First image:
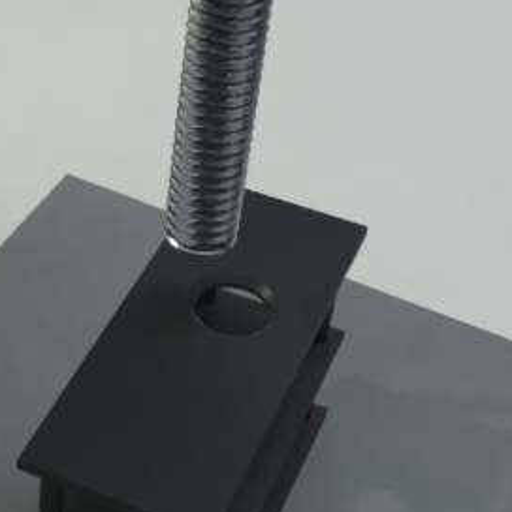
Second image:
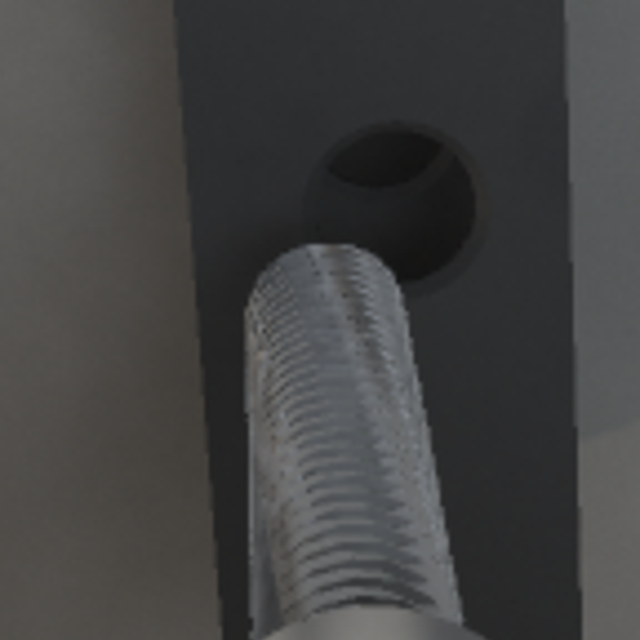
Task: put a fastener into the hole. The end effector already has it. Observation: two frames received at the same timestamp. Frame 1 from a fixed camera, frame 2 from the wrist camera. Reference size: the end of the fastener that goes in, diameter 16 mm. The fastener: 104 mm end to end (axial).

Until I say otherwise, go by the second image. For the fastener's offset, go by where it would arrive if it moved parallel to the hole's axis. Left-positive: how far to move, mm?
-8.8 mm

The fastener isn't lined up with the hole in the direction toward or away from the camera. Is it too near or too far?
Too far

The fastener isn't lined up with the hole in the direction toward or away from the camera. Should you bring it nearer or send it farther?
Nearer
